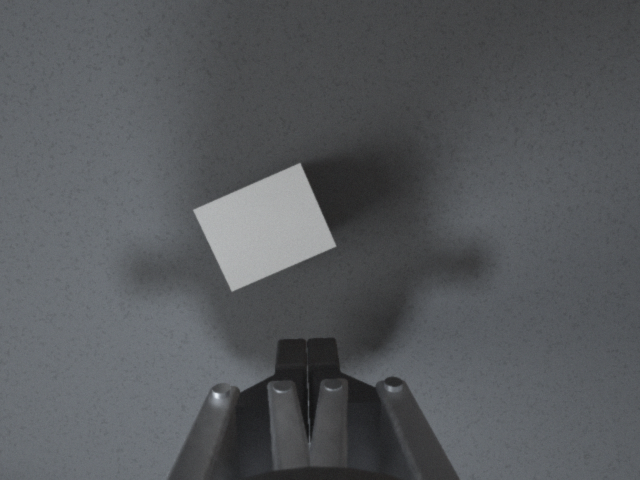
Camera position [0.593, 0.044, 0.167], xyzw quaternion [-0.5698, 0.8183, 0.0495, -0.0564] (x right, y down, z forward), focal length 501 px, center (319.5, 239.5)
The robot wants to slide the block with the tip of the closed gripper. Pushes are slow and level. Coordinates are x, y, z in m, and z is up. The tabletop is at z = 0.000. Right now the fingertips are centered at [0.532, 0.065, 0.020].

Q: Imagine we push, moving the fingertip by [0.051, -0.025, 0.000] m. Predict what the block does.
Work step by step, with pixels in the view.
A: The push goes from [307, 376] to [325, 192].
In the view, it goes mostly up.
The center of mass is at [269, 222].
The push's line passes right of the center of mass.
Pushing up, right of the center of mass, turns it counterclockwise.
Answer: It slides, and turns counterclockwise by about 55° (seen from above).

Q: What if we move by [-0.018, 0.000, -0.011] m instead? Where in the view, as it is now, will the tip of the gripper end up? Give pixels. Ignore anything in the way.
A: [325, 410]
